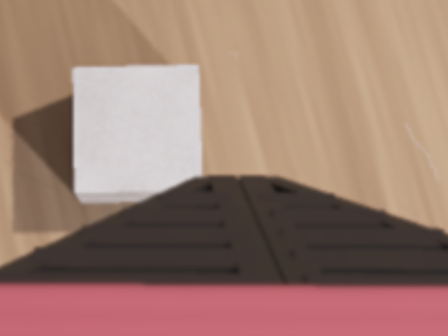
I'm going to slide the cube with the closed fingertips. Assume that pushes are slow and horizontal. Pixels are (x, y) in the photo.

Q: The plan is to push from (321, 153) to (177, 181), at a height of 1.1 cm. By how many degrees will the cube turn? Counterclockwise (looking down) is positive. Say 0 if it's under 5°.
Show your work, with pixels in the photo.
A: In the photo, it goes mostly left.
The center of mass is at (137, 137).
The push's line passes below the center of mass.
Pushing left, below the center of mass, turns it clockwise.
Answer: -42
